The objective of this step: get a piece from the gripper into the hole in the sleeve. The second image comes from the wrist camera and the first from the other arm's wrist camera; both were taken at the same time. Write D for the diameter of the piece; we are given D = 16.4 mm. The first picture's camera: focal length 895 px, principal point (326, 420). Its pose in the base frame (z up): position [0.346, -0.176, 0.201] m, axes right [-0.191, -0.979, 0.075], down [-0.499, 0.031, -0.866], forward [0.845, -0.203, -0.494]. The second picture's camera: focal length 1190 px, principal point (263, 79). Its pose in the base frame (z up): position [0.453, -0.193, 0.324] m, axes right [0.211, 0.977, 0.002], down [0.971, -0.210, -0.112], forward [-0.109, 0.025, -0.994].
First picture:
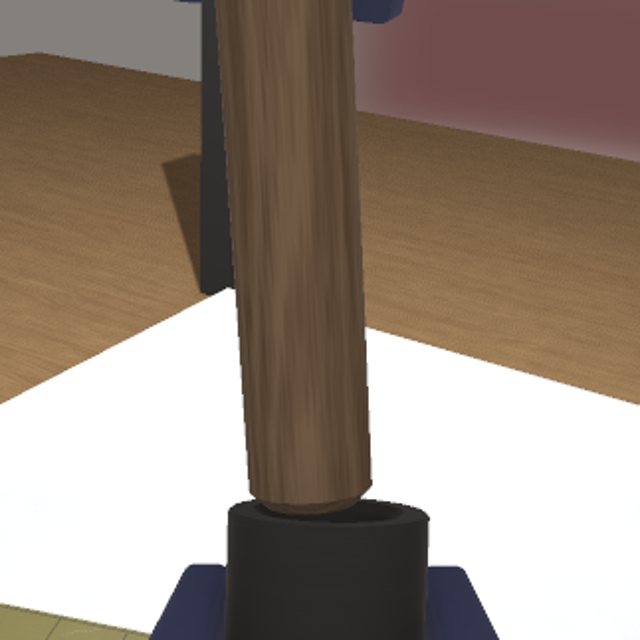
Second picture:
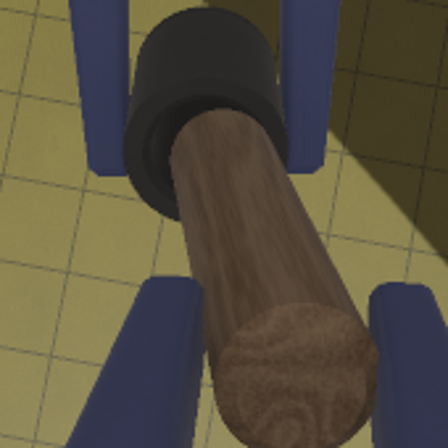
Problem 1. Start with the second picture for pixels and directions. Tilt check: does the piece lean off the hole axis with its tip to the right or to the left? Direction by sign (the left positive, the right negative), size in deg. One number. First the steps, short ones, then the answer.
Tip at (220, 155)
50 mm back along its center line: (260, 270)
If it were straight, that would be at (226, 322)
The difference has a component of 34.7 px to the right
At about 8.26 px/mm, that's 34.7 / 8.26 = 4.2 mm
Its back end leans asin(4.2 / 50) = 5° that way, so its tip points to the left
So: 5
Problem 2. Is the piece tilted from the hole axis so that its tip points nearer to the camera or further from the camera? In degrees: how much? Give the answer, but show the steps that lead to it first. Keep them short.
If it were straight, the piece would be seen about 24° from end-on
It's seen about 17° from end-on
Its back end leans 24 - 17 = 7° nearer to the camera, so its tip points further from the camera
So: Further, 7°
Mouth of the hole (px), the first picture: (328, 509)
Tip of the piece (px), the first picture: (311, 500)
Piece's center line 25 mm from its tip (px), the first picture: (300, 313)
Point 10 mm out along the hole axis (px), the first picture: (331, 435)
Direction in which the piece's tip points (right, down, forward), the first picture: [0.05, 0.98, 0.19]
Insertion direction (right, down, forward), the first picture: [-0.03, 1.00, 0.05]
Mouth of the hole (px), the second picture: (206, 153)
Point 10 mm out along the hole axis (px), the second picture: (206, 179)
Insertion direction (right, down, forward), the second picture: [-0.05, -0.35, 0.94]
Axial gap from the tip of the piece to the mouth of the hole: 1.1 mm
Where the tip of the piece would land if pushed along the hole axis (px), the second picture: (220, 152)
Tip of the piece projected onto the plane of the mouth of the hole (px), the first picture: (311, 509)
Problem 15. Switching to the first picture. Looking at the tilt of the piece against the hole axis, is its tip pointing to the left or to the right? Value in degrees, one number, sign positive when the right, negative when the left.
5
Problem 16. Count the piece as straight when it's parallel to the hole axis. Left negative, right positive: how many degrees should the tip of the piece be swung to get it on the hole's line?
-5°
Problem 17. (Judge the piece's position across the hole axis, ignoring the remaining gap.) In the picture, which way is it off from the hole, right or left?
left
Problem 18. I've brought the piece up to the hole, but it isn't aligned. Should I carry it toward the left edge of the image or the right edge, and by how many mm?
The right edge, 2.4 mm
